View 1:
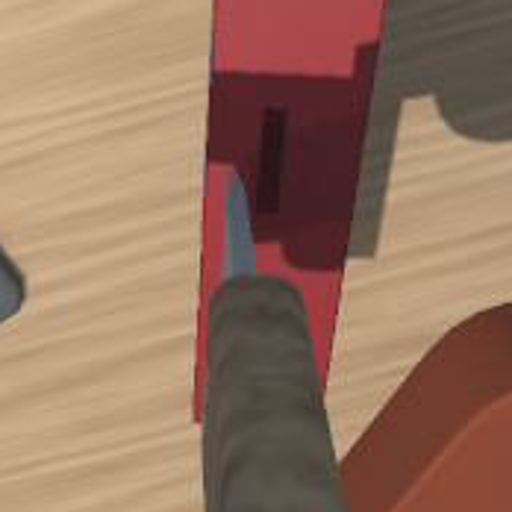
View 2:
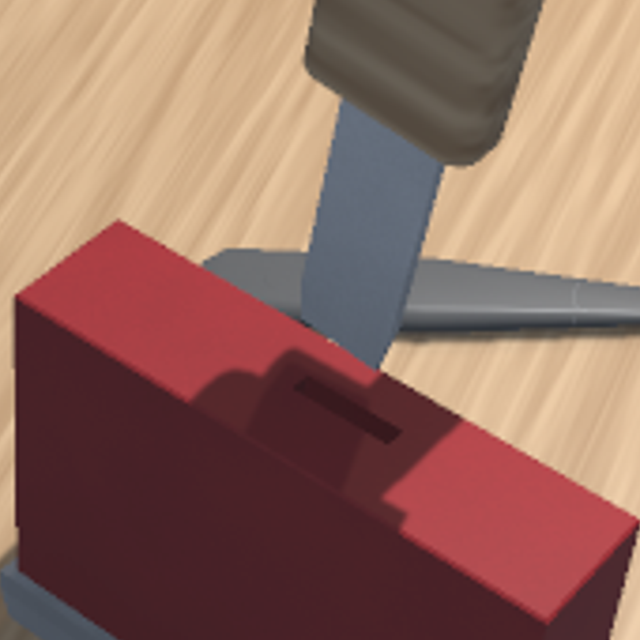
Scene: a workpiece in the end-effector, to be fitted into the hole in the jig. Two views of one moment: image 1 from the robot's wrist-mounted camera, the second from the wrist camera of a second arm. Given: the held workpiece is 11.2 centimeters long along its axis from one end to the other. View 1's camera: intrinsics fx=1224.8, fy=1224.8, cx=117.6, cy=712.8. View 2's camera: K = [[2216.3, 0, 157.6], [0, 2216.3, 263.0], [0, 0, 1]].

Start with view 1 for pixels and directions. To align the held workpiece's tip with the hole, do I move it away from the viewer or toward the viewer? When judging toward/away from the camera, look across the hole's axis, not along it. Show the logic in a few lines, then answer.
View 1: tip at (229, 214), hole at (271, 162)
View 2: tip at (340, 342), hole at (347, 409)
Let g be the gap along the axis, d the offset away from view 1's camera, and s the offset to the right in view 1
s ≈ -5.0 mm
In view 1 it looks 6.7 mm out along the axis: 0.46 g + 0.89 d + 0.03 s = 6.7
In view 2 it looks 8.2 mm out along the axis: 0.71 g + 0.37 d - 0.6 s = 8.2
Solving: g = 4.5 mm, d = 5.4 mm
Answer: toward

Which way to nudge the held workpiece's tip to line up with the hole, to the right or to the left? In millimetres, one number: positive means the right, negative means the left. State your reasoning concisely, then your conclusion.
Tip at (229, 214), hole at (271, 162)
Gap along the axis ≈ 4.6 mm
Pushed straight in, it lands at (231, 197)
Its miss has a component of 35.9 px to the left
Scale that way ≈ 7.23 px/mm
Offset = 35.9 / 7.23 = 5.0 mm
Answer: 5.0

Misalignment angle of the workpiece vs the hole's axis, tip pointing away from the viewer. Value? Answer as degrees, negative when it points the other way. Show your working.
If it were straight, the workpiece would be seen about 30° from end-on
It's seen about 22° from end-on
Its rear end leans 30 - 22 = 8° toward the viewer, so its tip points away from the viewer
Answer: 8

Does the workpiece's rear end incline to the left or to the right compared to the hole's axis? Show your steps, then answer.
Tip at (229, 214)
50 mm back along its center line: (252, 395)
If it were straight, that would be at (202, 450)
The difference has a component of 43.9 px to the right
At about 9.03 px/mm, that's 43.9 / 9.03 = 4.9 mm
Its rear end leans asin(4.9 / 50) = 6° that way, so its tip points to the left
Answer: right

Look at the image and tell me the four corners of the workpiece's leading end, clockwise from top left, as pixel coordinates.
(228, 170), (236, 170), (230, 257), (223, 257)

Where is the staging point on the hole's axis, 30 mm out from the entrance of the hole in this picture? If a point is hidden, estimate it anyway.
(261, 287)

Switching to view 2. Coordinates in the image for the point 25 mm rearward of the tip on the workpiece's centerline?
(371, 216)

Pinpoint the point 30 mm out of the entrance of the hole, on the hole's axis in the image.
(370, 228)

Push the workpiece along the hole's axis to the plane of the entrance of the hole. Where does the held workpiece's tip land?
(337, 368)

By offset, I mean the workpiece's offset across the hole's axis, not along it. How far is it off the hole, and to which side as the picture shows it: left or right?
1.9 mm to the left

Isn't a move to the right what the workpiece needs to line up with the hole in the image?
Yes
